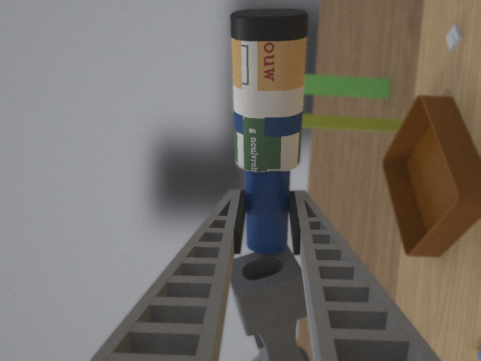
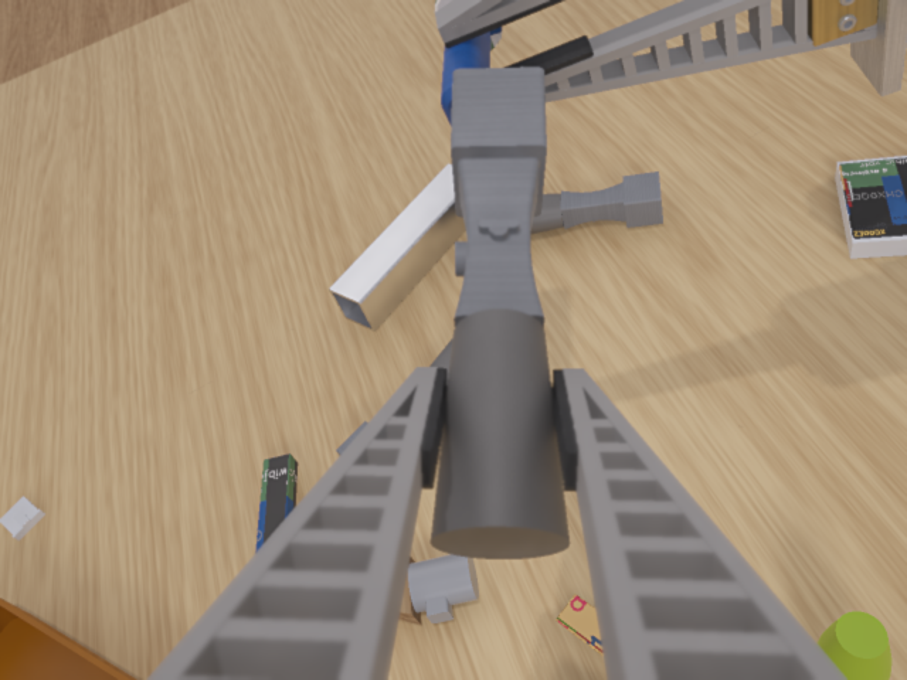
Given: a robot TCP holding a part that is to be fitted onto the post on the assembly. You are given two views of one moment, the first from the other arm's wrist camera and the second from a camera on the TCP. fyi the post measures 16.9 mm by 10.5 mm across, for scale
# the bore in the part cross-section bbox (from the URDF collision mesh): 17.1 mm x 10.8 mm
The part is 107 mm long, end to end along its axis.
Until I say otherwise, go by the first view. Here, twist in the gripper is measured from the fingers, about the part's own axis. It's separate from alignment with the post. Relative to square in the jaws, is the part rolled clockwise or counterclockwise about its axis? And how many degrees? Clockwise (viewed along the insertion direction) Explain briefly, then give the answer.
Across its leading end, its midline runs from (229, 278) to (295, 257)
Square in the fingers, that would run from (229, 278) to (295, 257)
So it's rolled about 0°
Final answer: 0°
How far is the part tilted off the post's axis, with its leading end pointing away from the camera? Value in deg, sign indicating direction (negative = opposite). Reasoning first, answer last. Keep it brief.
Leading end at (262, 267)
50 mm back along its center line: (279, 346)
If it were straight, that would be at (262, 350)
The difference has a component of 4.1 px away from the camera
At about 1.84 px/mm, that's 4.1 / 1.84 = 2.2 mm
Its rear end leans asin(2.2 / 50) = 3° that way, so its leading end points toward the camera
Final answer: -3
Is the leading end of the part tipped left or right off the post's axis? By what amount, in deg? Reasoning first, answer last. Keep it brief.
Leading end at (262, 267)
50 mm back along its center line: (279, 346)
If it were straight, that would be at (262, 350)
The difference has a component of 16.8 px right
At about 2.17 px/mm, that's 16.8 / 2.17 = 7.7 mm
Its rear end leans asin(7.7 / 50) = 9° that way, so its leading end points left
Final answer: Left, 9°
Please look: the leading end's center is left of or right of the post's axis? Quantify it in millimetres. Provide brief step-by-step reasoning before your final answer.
Leading end at (262, 267), post at (266, 248)
Gap along the axis ≈ 2.4 mm
Pushed straight on, it lands at (262, 263)
Its miss has a component of 4.3 px left
Scale that way ≈ 2.46 px/mm
Offset = 4.3 / 2.46 = 1.7 mm
Final answer: Left, 1.7 mm
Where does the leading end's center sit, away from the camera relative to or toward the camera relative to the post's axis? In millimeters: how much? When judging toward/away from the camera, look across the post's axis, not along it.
Toward, 9.4 mm
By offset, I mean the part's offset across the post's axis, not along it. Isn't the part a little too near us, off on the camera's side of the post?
Yes
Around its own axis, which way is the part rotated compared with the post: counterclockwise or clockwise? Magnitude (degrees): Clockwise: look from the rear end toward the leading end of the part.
Clockwise, 18°
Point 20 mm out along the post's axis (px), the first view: (266, 283)
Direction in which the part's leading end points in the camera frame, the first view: [-0.18, -0.84, -0.52]
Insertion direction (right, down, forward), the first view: [-0.02, -0.87, -0.50]
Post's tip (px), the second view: (465, 116)
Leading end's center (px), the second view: (498, 108)
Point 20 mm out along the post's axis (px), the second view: (463, 171)
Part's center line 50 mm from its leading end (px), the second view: (498, 283)
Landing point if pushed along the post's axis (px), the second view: (498, 102)
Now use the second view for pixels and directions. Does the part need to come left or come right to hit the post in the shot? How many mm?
Left, 8.3 mm
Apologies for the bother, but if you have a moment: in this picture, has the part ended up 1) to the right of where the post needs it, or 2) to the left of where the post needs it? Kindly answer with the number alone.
1
